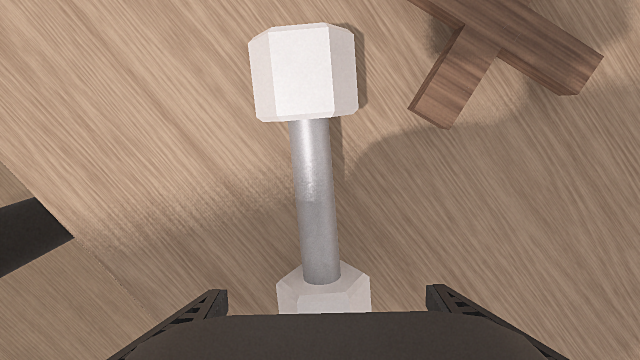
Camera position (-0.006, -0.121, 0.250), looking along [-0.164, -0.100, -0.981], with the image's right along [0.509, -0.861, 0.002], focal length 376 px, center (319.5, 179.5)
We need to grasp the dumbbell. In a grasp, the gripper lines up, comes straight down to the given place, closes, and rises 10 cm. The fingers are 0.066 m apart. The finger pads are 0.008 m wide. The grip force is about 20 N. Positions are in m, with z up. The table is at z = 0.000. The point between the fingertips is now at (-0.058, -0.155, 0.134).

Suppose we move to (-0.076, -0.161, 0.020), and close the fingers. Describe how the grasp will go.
It swings in the fingers, since they grip too far from its center of mass.

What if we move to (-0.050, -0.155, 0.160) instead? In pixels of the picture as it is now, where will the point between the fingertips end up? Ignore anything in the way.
(345, 322)
